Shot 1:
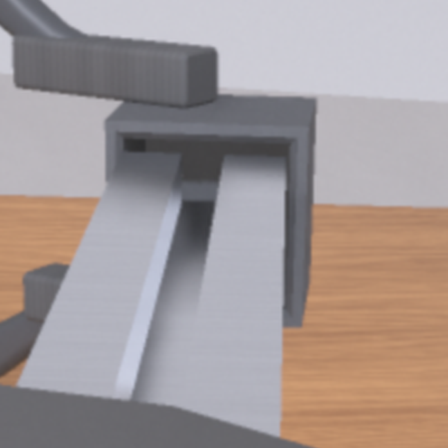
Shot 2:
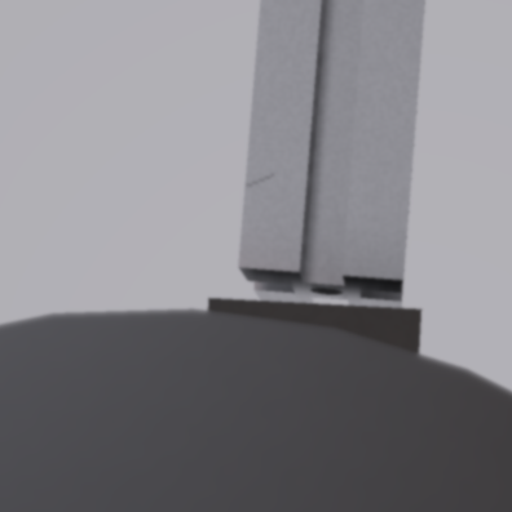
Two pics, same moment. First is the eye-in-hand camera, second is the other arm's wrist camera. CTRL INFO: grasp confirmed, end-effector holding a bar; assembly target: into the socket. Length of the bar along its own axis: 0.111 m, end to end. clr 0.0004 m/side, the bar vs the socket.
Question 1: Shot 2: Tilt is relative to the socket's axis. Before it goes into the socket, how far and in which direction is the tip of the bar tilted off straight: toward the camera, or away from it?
3.2° toward the camera
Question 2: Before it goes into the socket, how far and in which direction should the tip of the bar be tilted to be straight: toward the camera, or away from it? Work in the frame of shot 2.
3.2° away from the camera
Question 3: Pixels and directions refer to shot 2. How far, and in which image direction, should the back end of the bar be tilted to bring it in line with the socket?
1.7° to the left
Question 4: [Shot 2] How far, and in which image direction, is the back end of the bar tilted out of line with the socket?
1.7° to the right
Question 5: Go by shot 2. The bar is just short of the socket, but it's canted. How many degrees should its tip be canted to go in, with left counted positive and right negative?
-1.7°
